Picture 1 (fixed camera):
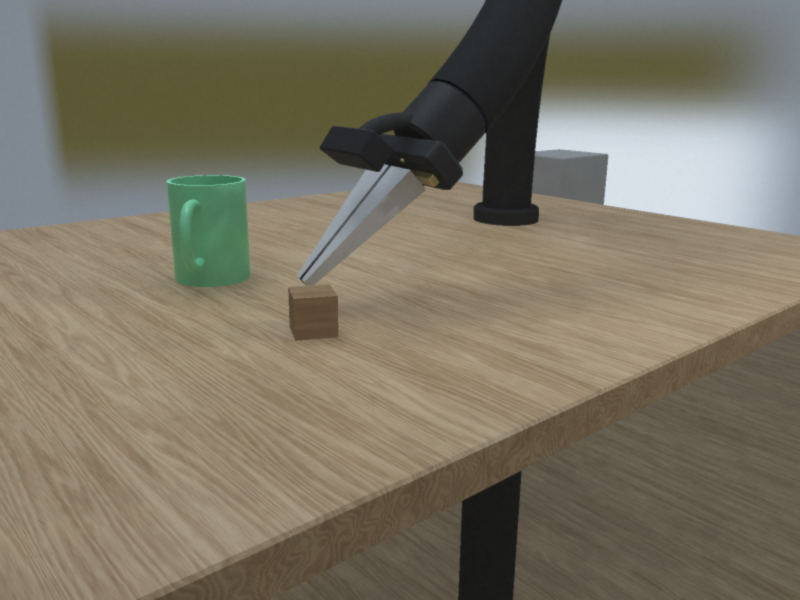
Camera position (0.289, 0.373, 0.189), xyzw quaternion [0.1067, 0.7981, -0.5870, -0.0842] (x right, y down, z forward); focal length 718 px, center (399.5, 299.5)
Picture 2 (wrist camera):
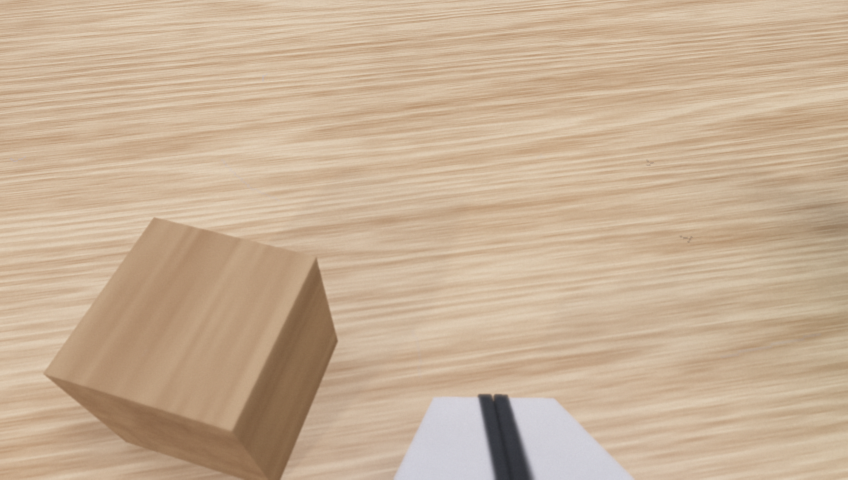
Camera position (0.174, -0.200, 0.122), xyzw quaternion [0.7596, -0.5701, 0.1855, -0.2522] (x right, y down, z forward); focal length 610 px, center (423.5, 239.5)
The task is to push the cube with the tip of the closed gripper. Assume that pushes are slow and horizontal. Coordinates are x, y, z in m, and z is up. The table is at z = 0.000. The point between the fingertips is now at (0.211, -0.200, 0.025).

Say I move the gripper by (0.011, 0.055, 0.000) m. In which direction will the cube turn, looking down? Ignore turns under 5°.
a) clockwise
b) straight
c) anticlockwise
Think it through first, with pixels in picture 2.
The push goes from (491, 416) to (217, 279).
In picture 2, it goes mostly left.
The center of mass is at (215, 354). Projected to the push's height, it's at (201, 332).
The push's line passes above the center of mass.
Pushing left, above the center of mass, turns it counterclockwise.
Answer: c
